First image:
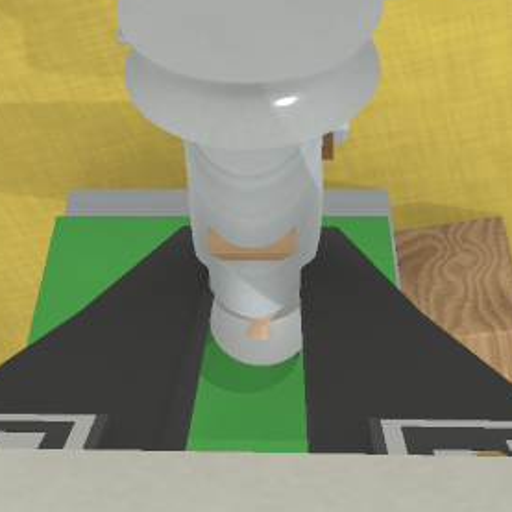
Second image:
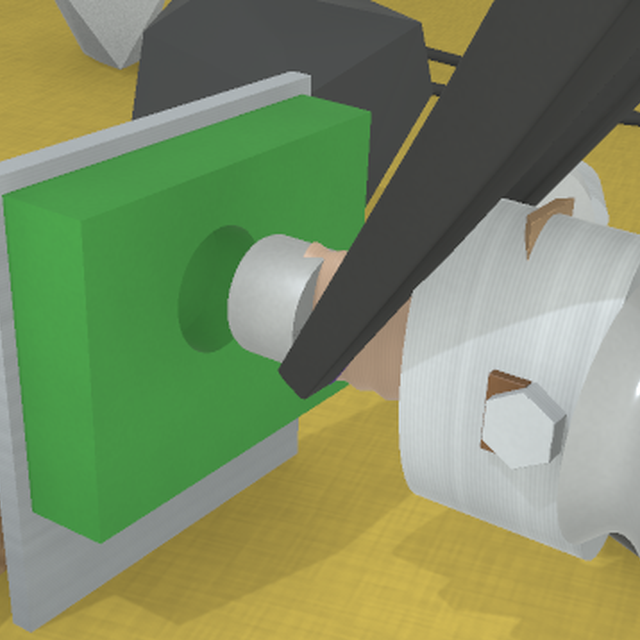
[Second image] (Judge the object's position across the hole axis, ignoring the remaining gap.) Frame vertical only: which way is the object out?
Toward the top

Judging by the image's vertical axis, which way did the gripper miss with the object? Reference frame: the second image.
Up

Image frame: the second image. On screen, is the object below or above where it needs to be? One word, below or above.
above

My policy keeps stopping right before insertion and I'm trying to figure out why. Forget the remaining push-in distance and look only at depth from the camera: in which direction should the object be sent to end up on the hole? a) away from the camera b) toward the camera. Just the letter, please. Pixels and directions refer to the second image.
a
